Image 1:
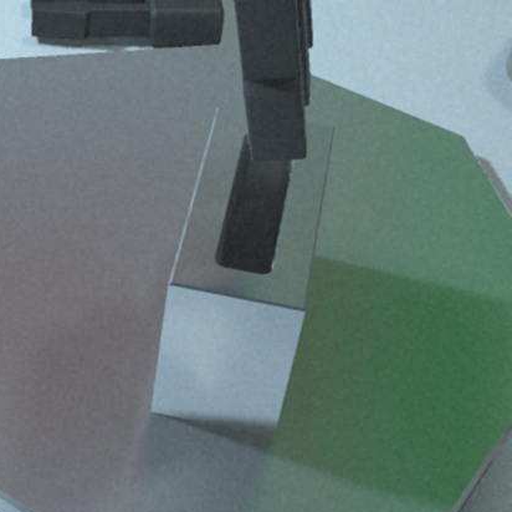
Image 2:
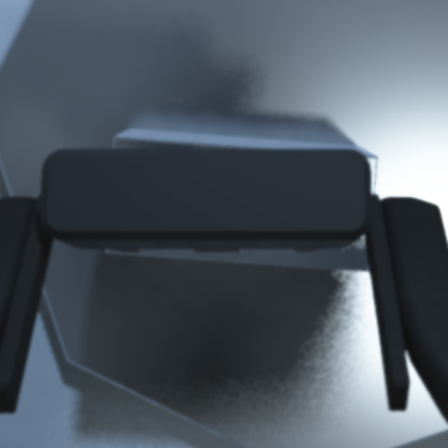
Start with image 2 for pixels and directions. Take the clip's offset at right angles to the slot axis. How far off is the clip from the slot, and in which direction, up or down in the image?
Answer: 0.7 mm down
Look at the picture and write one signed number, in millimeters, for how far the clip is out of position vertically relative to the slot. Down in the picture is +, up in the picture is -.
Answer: +0.7 mm
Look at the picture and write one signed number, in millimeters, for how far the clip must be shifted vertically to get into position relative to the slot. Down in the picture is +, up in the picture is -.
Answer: -0.7 mm
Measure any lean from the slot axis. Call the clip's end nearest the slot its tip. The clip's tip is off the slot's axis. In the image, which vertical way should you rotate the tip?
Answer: Up
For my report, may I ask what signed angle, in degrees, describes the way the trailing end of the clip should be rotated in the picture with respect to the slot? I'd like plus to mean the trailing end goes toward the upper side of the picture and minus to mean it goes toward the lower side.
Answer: -13.0°
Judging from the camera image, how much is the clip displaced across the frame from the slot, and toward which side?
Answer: 4.1 mm toward the left
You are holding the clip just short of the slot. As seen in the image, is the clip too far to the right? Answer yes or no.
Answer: No
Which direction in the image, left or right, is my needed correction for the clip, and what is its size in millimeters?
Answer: Right, 4.1 mm
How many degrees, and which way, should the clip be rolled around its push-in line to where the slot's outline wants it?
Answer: 4.3° clockwise.
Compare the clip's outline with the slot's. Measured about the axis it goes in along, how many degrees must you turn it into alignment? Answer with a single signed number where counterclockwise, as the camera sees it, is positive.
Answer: -4.3 degrees
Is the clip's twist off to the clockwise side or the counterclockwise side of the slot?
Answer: counterclockwise
